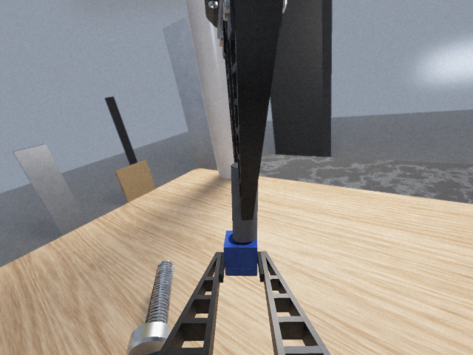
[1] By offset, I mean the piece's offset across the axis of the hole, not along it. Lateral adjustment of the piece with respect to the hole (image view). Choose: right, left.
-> Left

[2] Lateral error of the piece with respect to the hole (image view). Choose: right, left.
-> Right

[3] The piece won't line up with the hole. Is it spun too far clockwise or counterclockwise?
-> It's spun 9.4° too far counterclockwise.

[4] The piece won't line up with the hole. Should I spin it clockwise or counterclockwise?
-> Spin it 9.4° clockwise.

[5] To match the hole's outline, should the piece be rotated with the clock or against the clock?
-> with
